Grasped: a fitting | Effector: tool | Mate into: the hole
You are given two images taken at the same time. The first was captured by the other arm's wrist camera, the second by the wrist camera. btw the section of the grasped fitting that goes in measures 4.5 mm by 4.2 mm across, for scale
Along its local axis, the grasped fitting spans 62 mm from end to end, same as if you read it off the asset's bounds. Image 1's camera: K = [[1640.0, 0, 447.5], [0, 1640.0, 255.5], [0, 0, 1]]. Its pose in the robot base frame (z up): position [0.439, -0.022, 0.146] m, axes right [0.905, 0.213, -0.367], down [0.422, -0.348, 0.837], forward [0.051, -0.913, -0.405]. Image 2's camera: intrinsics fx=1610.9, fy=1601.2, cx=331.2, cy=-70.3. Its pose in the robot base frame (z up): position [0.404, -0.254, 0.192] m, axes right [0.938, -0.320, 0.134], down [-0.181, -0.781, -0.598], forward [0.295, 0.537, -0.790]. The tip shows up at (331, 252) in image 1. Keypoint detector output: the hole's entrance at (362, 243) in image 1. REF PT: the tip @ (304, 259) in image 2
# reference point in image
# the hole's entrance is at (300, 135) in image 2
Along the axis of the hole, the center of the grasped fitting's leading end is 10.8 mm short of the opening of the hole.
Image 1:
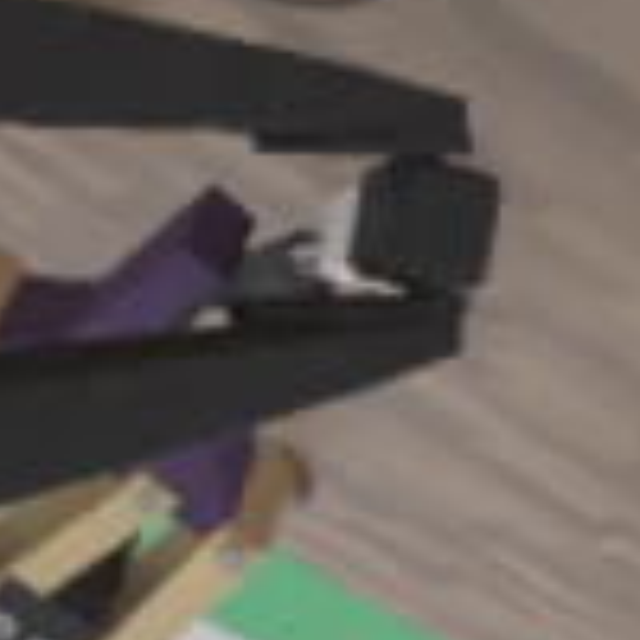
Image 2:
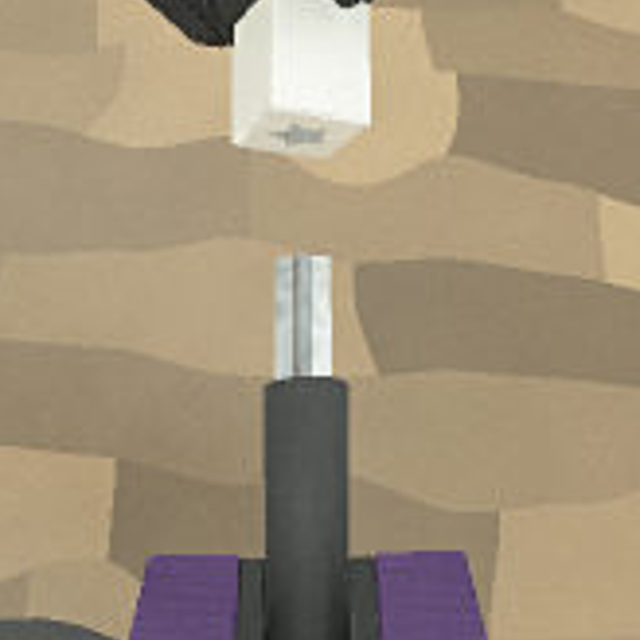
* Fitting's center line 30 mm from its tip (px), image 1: (256, 272)
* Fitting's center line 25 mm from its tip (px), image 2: (307, 586)
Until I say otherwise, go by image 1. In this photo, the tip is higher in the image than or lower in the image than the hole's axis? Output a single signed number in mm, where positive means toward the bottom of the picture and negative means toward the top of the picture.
0.1
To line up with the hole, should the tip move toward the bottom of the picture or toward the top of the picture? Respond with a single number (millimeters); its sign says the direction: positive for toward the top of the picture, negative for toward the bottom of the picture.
0.1
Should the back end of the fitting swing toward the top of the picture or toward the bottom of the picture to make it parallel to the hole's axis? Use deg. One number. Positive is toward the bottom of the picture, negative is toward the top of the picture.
0.3
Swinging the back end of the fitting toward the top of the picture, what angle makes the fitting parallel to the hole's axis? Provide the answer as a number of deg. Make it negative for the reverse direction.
-0.3
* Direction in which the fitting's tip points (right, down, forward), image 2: [-0.02, -0.88, 0.48]
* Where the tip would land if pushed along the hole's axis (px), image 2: (303, 136)
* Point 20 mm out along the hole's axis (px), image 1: (304, 259)
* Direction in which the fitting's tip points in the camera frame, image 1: [0.41, -0.09, -0.91]
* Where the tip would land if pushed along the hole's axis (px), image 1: (364, 243)
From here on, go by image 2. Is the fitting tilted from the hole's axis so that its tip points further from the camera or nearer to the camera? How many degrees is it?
Nearer, 0.3°
